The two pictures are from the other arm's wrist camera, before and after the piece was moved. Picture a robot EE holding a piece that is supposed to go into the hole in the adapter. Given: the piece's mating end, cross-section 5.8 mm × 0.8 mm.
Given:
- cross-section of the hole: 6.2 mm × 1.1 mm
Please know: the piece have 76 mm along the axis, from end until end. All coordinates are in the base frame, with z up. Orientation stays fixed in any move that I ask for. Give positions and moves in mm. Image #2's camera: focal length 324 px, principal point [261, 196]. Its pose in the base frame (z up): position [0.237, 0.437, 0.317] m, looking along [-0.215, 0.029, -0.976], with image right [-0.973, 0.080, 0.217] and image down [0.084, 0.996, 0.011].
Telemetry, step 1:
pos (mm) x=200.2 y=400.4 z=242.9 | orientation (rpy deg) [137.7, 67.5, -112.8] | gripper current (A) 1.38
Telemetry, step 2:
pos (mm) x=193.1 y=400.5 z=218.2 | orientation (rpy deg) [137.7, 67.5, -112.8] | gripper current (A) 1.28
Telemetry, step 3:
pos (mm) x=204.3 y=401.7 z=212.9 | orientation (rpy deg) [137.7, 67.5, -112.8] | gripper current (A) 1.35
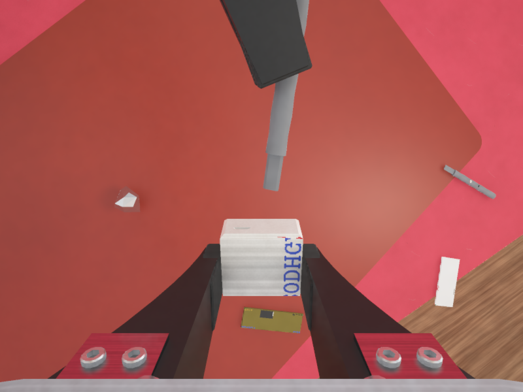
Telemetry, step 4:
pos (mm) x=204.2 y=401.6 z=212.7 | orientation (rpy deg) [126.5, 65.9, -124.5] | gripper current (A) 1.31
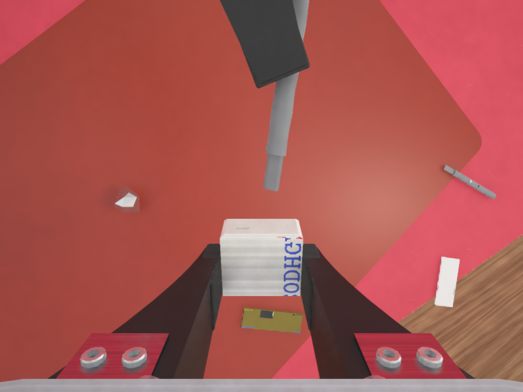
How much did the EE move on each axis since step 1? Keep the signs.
x=4.0 y=1.2 z=-30.2
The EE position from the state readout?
x=204.2 y=401.6 z=212.7
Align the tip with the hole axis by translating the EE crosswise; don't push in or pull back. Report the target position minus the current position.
x=10.3 y=-1.0 z=-2.7
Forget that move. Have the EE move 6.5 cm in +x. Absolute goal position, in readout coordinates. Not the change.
x=269.2 y=401.6 z=212.7
